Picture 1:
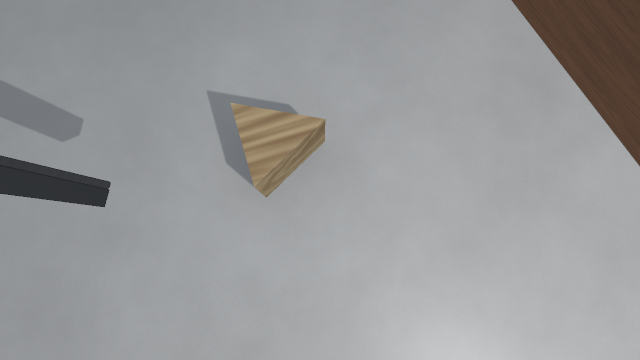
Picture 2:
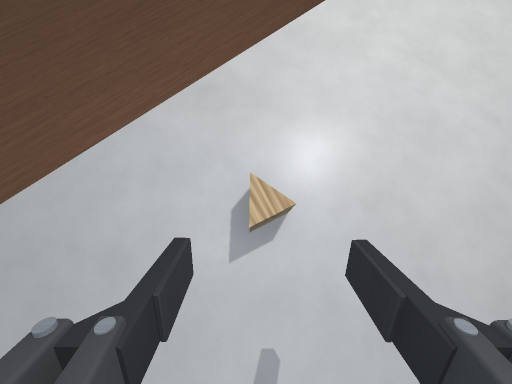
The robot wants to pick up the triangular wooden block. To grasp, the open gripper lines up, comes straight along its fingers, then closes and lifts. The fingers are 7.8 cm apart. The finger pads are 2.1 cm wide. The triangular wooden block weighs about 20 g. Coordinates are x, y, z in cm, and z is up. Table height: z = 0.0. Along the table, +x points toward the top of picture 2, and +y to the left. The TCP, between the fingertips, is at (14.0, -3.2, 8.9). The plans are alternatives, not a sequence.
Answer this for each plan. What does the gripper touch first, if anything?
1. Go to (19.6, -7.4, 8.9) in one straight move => Nothing
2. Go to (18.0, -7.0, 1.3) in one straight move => The triangular wooden block
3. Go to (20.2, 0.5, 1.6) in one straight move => The triangular wooden block
